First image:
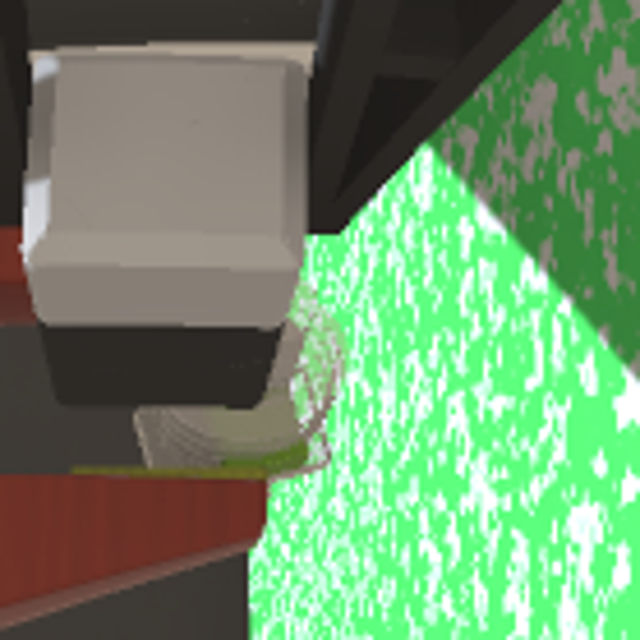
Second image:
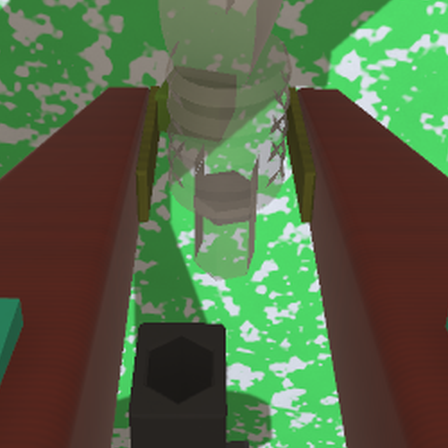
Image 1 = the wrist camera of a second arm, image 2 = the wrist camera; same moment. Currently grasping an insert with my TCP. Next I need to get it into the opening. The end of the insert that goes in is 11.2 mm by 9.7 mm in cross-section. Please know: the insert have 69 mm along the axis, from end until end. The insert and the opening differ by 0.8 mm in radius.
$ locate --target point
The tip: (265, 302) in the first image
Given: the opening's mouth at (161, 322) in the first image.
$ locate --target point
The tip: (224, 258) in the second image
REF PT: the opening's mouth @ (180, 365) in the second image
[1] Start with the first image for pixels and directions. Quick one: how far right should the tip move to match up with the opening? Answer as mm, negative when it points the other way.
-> -9.4
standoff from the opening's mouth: 14.8 mm
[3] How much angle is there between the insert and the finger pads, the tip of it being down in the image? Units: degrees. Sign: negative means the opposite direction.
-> 0
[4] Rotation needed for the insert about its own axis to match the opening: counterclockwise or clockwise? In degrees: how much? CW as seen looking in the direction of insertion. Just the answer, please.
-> counterclockwise, 17°
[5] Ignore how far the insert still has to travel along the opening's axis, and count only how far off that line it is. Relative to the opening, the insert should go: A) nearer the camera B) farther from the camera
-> A
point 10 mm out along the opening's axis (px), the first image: (160, 356)
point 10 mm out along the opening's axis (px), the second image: (179, 325)
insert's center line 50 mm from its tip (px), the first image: (235, 429)
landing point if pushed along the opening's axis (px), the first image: (278, 247)
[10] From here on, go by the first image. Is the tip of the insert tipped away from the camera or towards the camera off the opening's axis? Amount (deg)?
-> 0°
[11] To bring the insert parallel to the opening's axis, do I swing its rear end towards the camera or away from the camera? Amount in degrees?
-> 0°
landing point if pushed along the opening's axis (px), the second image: (223, 316)
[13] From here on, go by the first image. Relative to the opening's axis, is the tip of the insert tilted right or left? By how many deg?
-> 0°
